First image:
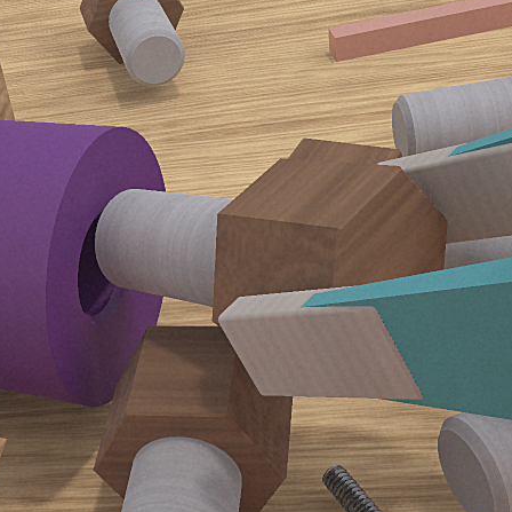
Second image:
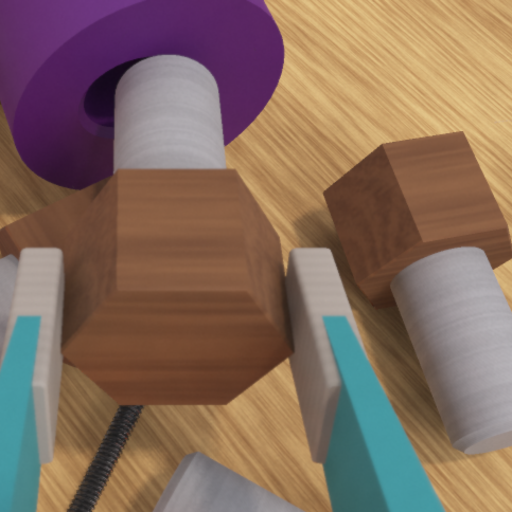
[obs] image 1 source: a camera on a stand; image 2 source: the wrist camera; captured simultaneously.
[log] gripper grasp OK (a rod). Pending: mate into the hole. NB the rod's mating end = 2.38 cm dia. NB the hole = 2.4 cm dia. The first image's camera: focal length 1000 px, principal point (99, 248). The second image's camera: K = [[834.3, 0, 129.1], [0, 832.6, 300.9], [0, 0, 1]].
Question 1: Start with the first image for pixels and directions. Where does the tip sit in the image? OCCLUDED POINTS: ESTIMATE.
(126, 237)
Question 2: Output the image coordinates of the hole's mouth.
(105, 267)
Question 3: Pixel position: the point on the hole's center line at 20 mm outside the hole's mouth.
(182, 276)
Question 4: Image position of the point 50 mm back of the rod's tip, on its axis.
(294, 264)
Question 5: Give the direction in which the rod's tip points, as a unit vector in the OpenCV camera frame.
[-0.66, -0.12, 0.74]
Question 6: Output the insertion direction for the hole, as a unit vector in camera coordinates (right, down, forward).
[-0.89, -0.10, 0.44]
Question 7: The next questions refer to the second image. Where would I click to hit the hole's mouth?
(134, 99)
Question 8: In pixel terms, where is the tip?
(166, 92)
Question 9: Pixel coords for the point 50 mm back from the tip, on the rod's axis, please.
(173, 256)
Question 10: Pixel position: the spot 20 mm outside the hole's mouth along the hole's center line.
(162, 166)
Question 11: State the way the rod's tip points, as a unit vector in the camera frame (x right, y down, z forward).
[0.00, -0.79, 0.61]
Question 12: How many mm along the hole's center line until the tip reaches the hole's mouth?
4 mm
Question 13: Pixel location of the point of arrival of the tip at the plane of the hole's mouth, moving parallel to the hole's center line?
(161, 80)
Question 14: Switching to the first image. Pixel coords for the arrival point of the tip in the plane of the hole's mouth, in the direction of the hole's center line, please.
(112, 236)
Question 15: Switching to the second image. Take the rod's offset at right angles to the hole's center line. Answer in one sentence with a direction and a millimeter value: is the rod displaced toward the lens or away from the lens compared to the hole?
It is displaced 3 mm toward the lens.
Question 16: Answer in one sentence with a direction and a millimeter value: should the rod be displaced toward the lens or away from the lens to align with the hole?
It should be displaced 3 mm away from the lens.
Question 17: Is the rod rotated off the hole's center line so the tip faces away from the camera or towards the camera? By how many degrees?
Away, 17.2°
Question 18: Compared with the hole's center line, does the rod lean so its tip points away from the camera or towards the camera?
Away
